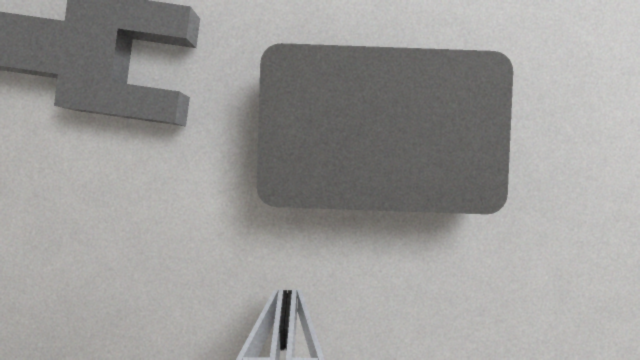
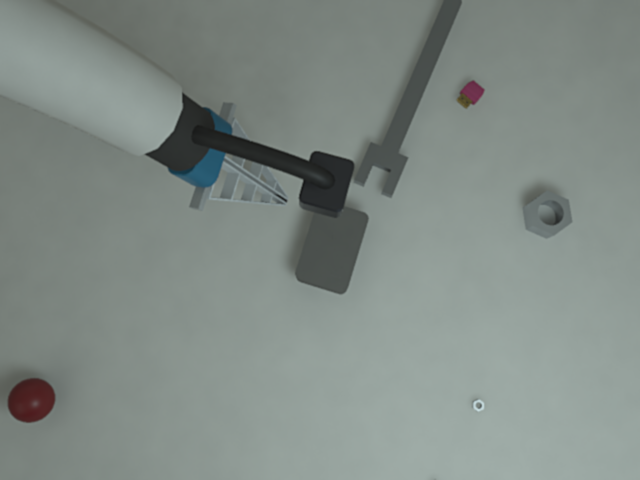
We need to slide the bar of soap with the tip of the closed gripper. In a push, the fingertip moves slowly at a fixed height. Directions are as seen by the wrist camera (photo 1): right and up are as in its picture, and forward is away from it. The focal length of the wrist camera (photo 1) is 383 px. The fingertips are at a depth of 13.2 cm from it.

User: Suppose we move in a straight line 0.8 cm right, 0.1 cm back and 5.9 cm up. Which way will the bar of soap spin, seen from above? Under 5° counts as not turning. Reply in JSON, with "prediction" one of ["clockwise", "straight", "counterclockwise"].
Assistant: {"prediction": "clockwise"}

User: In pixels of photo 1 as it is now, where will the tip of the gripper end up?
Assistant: (310, 128)

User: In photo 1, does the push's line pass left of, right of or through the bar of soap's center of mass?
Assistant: Left of it
